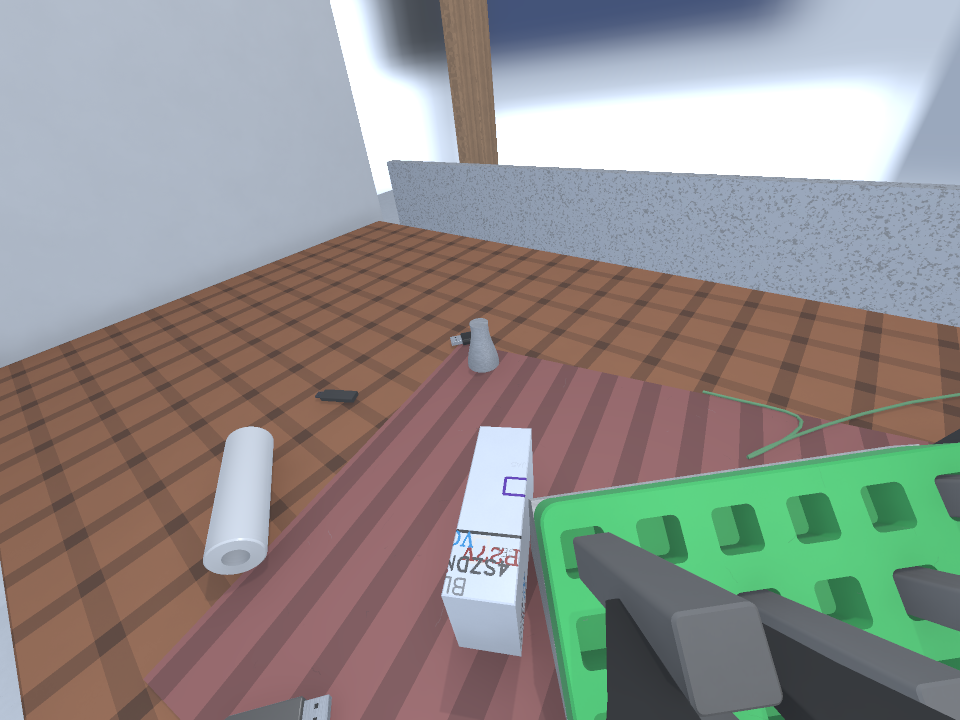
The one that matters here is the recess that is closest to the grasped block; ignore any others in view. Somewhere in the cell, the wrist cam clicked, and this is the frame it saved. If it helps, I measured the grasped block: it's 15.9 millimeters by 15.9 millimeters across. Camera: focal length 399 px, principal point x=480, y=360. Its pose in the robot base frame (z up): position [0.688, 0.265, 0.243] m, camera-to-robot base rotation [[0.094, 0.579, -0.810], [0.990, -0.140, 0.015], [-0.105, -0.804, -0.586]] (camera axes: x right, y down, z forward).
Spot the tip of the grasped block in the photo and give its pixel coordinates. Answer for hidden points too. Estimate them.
x=595, y=556
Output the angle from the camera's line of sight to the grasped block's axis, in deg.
17
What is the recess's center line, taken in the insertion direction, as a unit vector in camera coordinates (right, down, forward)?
[0.02, 0.27, 0.96]
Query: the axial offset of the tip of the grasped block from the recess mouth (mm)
16.2
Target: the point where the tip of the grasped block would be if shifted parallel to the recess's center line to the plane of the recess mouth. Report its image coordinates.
x=586, y=548
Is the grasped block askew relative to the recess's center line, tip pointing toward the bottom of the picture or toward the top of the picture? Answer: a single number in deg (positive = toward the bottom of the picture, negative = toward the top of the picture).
0
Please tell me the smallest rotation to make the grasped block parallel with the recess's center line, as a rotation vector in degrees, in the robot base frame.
[0, 0, 0]
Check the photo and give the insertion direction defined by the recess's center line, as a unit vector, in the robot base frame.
[-0.62, 0.00, -0.79]
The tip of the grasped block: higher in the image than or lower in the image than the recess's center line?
higher
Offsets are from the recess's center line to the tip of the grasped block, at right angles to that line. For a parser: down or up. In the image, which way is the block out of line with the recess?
up
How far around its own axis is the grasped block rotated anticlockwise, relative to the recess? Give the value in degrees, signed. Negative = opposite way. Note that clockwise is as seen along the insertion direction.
0
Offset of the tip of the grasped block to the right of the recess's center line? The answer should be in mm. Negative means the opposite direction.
0.5
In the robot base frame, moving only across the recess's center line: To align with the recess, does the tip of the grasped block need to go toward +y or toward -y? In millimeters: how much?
0.7 mm -y
